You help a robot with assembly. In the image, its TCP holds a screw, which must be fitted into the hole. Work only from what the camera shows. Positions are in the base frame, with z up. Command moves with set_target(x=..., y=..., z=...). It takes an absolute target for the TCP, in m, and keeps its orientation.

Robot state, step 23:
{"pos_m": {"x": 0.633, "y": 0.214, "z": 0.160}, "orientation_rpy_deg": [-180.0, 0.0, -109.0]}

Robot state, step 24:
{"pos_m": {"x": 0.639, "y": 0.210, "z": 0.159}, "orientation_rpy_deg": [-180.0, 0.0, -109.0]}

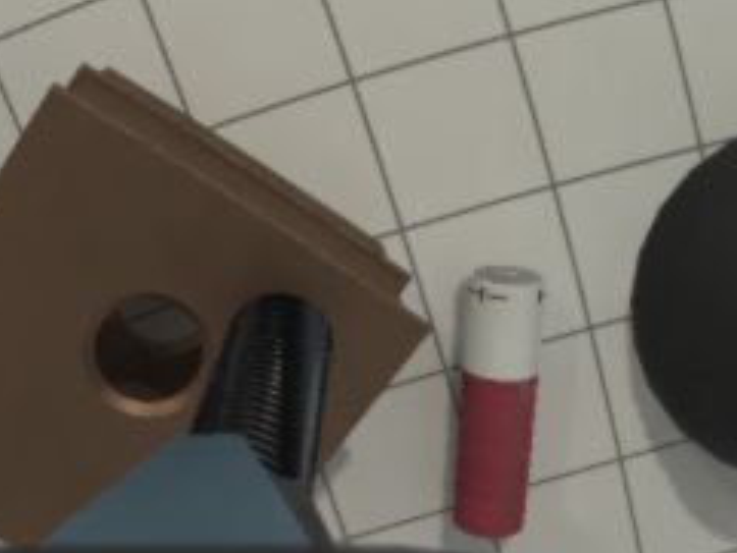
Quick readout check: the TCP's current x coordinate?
0.639
